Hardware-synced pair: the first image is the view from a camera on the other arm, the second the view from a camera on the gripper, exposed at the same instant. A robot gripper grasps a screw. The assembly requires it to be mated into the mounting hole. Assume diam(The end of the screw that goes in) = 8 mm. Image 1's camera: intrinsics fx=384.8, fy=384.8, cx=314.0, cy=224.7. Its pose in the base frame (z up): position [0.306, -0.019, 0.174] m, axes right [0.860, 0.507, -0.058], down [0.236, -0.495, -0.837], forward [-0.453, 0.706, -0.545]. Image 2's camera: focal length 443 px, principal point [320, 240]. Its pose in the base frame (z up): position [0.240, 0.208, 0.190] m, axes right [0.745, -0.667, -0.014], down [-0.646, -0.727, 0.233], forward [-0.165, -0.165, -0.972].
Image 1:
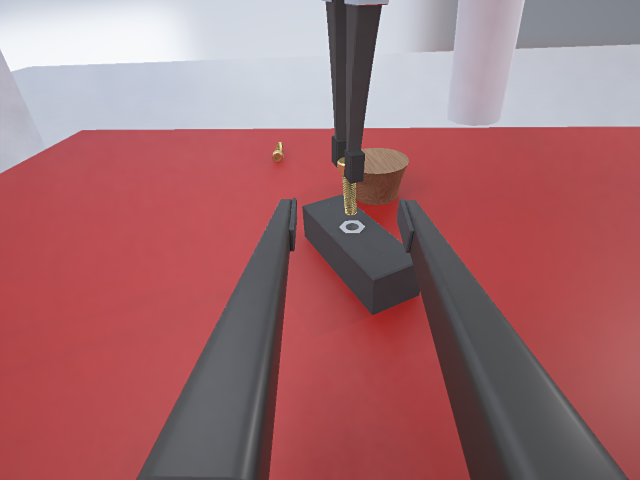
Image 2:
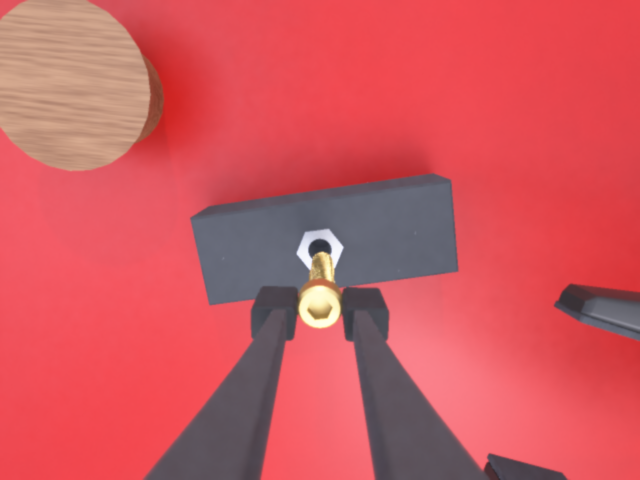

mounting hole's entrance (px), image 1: [352, 226]
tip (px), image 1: [351, 212]
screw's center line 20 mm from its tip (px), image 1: [349, 185]
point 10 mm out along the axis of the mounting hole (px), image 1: [352, 214]
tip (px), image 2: [322, 262]
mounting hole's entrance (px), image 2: [319, 250]
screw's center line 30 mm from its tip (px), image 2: [320, 297]
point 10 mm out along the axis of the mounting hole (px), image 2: [319, 257]
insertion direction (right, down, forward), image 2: [0.01, -0.23, 0.97]
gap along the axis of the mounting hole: 12.1 mm
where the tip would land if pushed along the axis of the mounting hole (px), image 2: [322, 253]
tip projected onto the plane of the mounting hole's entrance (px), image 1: [351, 227]
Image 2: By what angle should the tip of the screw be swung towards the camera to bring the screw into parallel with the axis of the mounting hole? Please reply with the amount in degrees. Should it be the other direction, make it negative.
-3
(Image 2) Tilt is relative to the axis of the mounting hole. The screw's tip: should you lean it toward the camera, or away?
away
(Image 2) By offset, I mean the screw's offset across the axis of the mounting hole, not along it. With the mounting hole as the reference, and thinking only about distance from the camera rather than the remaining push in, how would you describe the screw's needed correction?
Closer to the camera
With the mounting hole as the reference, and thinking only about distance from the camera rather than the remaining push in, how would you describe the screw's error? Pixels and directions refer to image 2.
Further from the camera than the target
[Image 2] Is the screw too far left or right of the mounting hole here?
right
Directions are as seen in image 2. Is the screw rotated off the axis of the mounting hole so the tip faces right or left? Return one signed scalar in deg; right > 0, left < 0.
1
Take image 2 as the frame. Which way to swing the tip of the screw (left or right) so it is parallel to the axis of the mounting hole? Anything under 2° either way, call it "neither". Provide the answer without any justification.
neither
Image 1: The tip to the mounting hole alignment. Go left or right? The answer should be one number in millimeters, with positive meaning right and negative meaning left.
0.7
